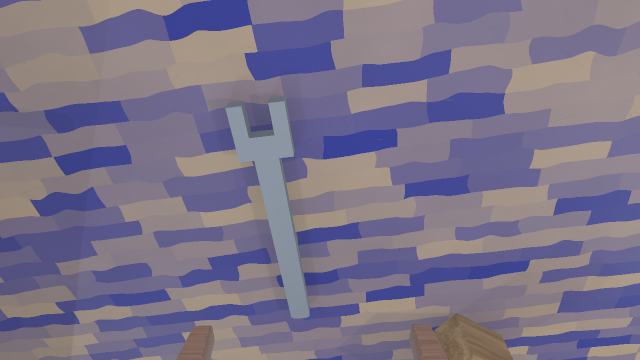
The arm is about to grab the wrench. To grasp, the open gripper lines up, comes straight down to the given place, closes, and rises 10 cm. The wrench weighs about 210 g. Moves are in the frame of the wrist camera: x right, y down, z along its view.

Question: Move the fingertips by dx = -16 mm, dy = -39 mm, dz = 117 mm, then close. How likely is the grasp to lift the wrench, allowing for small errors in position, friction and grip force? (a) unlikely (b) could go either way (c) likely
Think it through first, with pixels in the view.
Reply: Open fingertips: [241, 197] and [342, 197]
Their height above the table: 5 mm
Way in: clear.
The fingers overlap it by 4 mm from their tips.
Width at the pads: 15 mm
Once gripped, the pads press on it head-on.
Weight: about 210 g
Center of mass: [280, 217], 17 mm horizontally from the middle of where it's gripped
The pads can hold that.
Answer: c

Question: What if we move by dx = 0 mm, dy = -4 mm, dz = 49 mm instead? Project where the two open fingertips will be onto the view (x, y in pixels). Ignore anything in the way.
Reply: [243, 279] and [384, 278]

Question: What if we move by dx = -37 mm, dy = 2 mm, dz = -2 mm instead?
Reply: [96, 342] and [297, 341]

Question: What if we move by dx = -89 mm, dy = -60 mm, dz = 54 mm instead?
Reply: [58, 158] and [196, 158]

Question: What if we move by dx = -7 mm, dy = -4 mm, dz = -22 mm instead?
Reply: [166, 351] and [405, 349]

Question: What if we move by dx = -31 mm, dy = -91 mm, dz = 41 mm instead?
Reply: [170, 86] and [318, 87]
